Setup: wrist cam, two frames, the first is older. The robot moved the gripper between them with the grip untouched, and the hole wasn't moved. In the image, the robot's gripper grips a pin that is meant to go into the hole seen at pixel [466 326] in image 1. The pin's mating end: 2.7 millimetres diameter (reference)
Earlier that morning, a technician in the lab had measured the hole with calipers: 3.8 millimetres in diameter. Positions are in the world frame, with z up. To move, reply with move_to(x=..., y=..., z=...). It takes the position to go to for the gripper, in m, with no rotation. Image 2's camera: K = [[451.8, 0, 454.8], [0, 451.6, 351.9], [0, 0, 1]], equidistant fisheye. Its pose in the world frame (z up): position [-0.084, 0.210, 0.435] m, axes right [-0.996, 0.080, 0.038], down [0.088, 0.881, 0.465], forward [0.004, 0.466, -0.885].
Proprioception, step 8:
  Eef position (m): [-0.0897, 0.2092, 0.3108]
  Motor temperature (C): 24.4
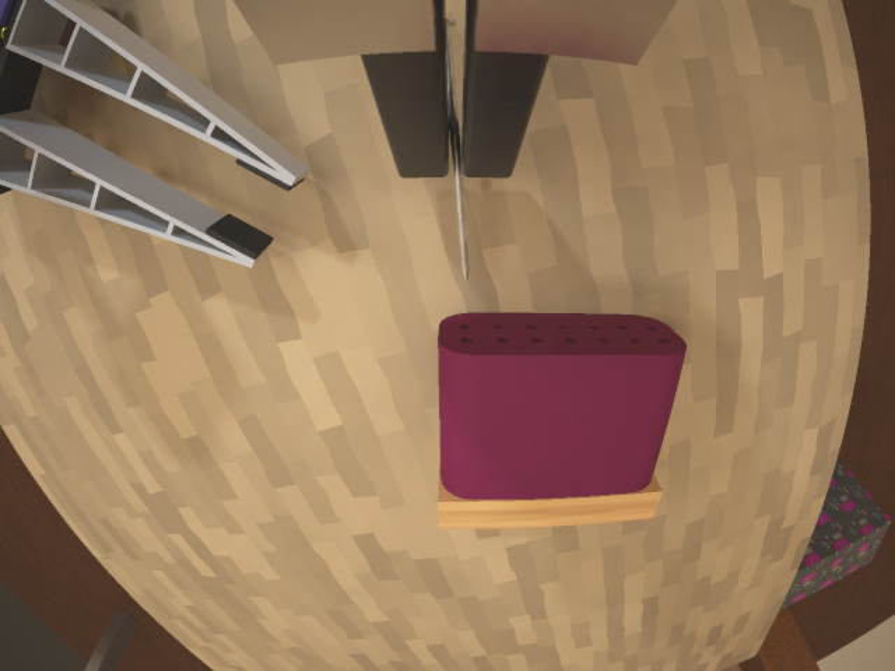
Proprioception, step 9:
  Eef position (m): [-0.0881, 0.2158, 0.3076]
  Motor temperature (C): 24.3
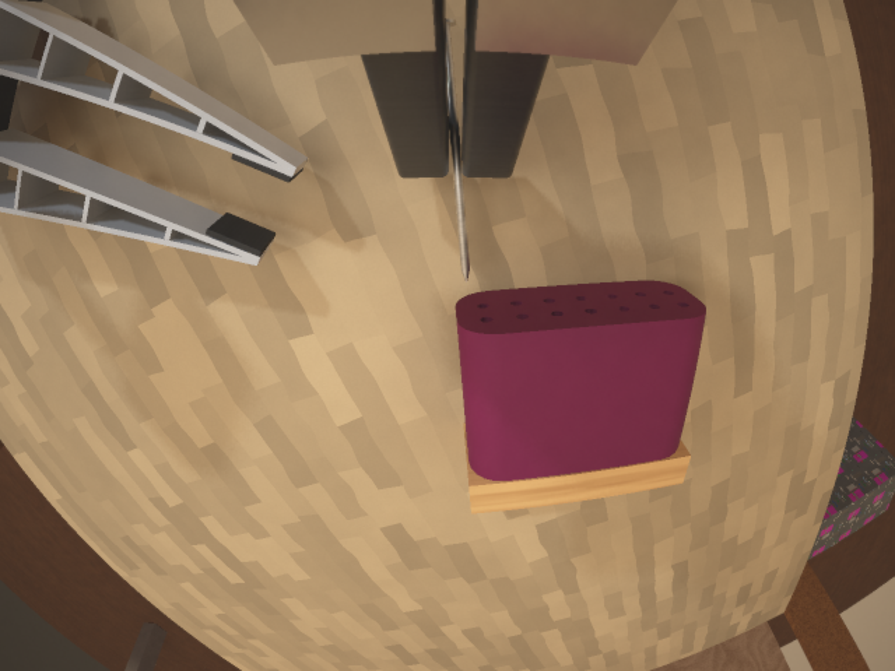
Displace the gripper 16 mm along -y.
move_to(x=-0.0881, y=0.1998, z=0.3076)

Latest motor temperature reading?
24.3 C
